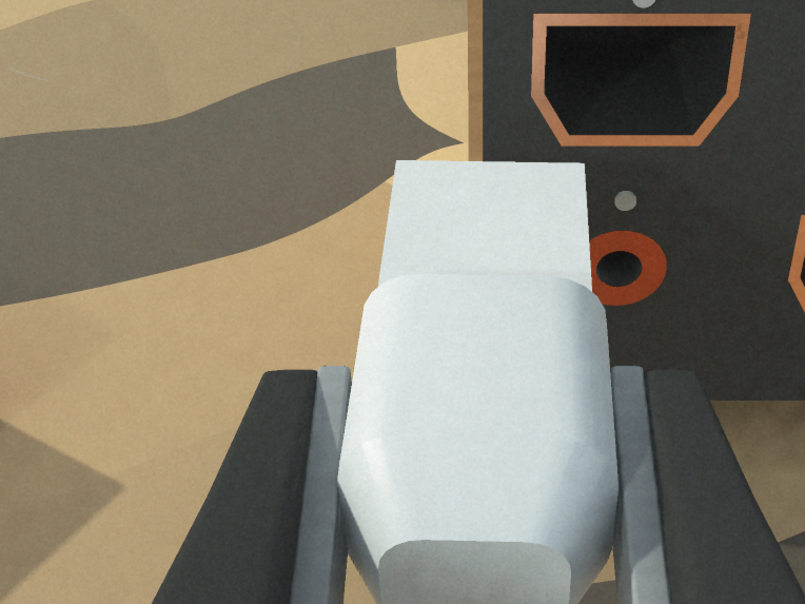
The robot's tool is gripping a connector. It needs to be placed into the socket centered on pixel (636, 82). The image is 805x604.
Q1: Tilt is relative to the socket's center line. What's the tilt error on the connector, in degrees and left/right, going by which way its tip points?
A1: 2° right
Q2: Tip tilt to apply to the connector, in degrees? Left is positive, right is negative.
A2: +2°
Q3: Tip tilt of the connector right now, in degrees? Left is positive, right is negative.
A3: -2°
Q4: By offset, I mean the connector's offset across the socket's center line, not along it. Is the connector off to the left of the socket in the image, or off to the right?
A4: It's off to the left.
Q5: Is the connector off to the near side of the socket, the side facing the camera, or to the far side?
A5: far
